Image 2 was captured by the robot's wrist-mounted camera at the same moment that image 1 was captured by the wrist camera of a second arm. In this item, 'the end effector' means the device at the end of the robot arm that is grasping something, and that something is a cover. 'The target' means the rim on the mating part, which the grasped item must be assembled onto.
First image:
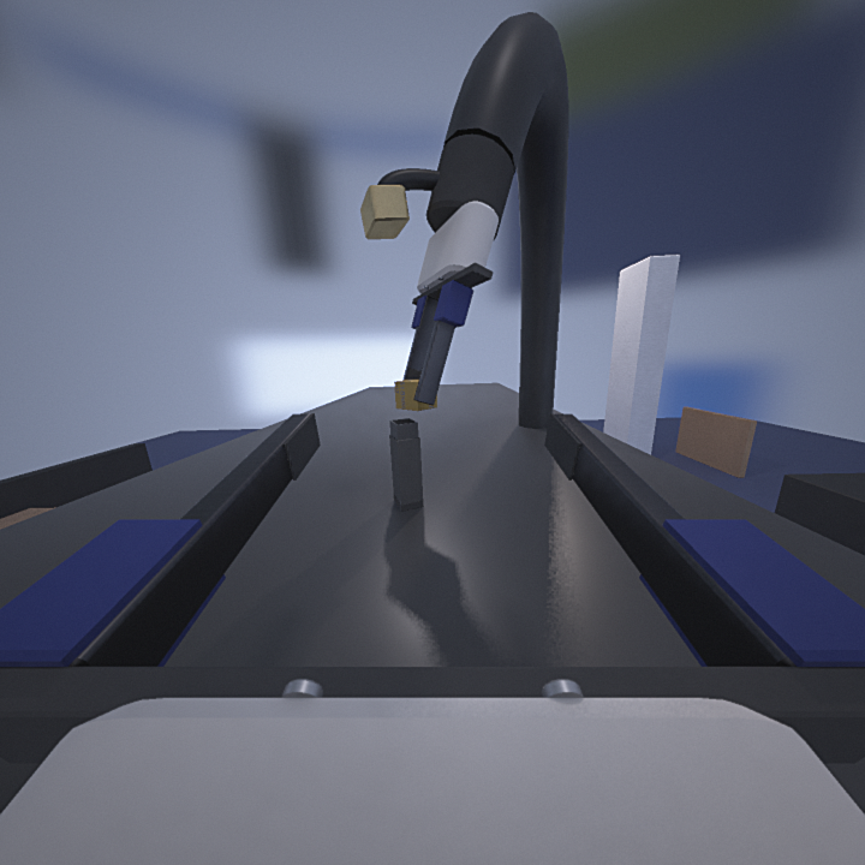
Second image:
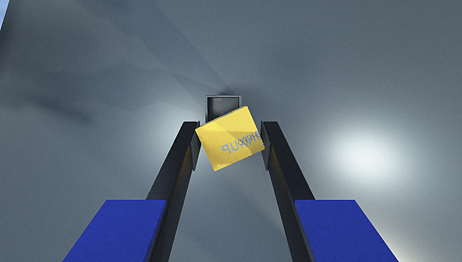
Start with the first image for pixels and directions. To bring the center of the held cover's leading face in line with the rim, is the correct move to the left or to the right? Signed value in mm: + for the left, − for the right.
13.2
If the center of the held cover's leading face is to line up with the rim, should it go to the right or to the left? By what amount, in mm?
13.2 mm left
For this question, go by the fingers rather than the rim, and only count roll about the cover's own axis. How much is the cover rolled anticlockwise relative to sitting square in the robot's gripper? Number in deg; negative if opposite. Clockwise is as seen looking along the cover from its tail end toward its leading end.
24
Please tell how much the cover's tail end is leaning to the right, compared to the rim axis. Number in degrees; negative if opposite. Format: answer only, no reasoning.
0
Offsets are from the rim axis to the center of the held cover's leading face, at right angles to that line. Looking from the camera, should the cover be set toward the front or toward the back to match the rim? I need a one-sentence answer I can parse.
It should be set toward the front.
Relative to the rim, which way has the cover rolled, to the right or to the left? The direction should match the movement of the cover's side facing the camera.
right
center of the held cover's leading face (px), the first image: (416, 408)
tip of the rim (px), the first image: (403, 421)
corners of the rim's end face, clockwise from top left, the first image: (389, 420), (409, 417), (417, 422), (396, 425)
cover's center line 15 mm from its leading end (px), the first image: (415, 392)
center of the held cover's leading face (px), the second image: (230, 133)
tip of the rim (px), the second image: (223, 109)
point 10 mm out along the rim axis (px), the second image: (222, 110)
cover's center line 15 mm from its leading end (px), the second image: (230, 136)
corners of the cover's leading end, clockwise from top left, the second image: (200, 125), (243, 106), (258, 141), (216, 159)
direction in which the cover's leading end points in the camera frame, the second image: [-0.01, -0.13, 0.99]
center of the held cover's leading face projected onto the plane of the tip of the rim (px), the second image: (229, 131)
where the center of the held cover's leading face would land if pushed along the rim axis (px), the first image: (417, 418)
